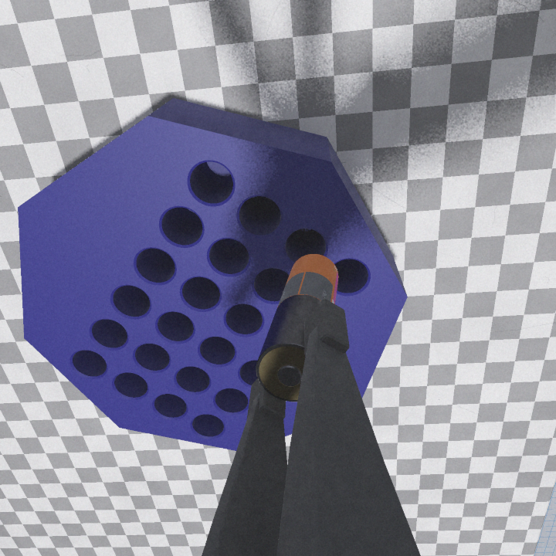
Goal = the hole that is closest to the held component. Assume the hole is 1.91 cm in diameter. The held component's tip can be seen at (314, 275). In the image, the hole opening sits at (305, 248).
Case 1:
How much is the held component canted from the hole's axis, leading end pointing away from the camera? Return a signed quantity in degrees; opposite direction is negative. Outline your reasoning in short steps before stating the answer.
If it were straight, the held component would be seen about 30° from end-on
It's seen about 24° from end-on
Its back end leans 30 - 24 = 6° toward the camera, so its leading end points away from the camera
=> 6
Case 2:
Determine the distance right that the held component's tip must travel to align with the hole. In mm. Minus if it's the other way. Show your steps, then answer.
Leading end at (314, 275), hole at (305, 248)
Gap along the axis ≈ 40.6 mm
Pushed straight in, it lands at (312, 231)
Its miss has a component of 7.6 px right
Scale that way ≈ 2.17 px/mm
Offset = 7.6 / 2.17 = 3.5 mm
=> -3.5
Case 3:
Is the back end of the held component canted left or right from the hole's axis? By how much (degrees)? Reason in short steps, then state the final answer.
Leading end at (314, 275)
50 mm back along its center line: (297, 343)
If it were straight, that would be at (317, 360)
The difference has a component of 19.9 px left
At about 3.45 px/mm, that's 19.9 / 3.45 = 5.8 mm
Its back end leans asin(5.8 / 50) = 7° that way, so its leading end points right
=> Left, 7°
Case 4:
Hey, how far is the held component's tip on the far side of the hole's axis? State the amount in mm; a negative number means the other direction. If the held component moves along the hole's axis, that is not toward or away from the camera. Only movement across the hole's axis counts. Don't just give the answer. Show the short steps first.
Leading end at (314, 275), hole at (305, 248)
Gap along the axis ≈ 40.6 mm
Pushed straight in, it lands at (312, 231)
Its miss has a component of 16.1 px toward the camera
Scale that way ≈ 1.96 px/mm
Offset = 16.1 / 1.96 = 8.2 mm
=> -8.2
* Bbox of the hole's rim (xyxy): [285, 229, 326, 266]
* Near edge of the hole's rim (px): (305, 229)
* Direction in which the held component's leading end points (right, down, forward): [0.17, -0.40, 0.90]
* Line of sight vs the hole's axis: 26°
